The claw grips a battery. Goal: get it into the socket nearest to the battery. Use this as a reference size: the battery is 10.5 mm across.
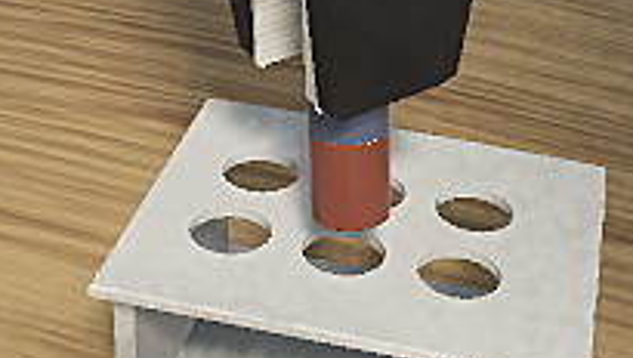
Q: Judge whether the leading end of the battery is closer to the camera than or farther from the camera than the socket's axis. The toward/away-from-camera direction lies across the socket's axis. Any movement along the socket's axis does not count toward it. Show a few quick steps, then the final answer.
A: Leading end at (351, 215), socket at (343, 250)
Gap along the axis ≈ 6.9 mm
Pushed straight in, it lands at (347, 257)
Its miss has a component of 6.4 px closer to the camera
Scale that way ≈ 4.28 px/mm
Offset = 6.4 / 4.28 = 1.5 mm
Answer: Closer

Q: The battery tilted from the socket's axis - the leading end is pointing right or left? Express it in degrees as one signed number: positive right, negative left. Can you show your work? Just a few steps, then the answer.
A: Leading end at (351, 215)
10 mm back along its center line: (349, 146)
If it were straight, that would be at (356, 150)
The difference has a component of 7.7 px left
At about 7.79 px/mm, that's 7.7 / 7.79 = 1.0 mm
Its top leans asin(1.0 / 10) = 6° that way, so its leading end points right
Answer: +6

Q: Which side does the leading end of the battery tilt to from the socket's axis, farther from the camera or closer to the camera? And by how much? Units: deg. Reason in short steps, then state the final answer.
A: Leading end at (351, 215)
10 mm back along its center line: (349, 146)
If it were straight, that would be at (356, 150)
The difference has a component of 4.5 px farther from the camera
At about 3.98 px/mm, that's 4.5 / 3.98 = 1.1 mm
Its top leans asin(1.1 / 10) = 6° that way, so its leading end points closer to the camera
Answer: Closer, 6°
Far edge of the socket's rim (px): (345, 226)
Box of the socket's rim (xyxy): [301, 226, 385, 275]
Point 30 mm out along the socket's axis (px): (360, 54)
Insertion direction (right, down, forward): [-0.02, 0.75, 0.66]
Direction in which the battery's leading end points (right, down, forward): [0.07, 0.82, 0.57]
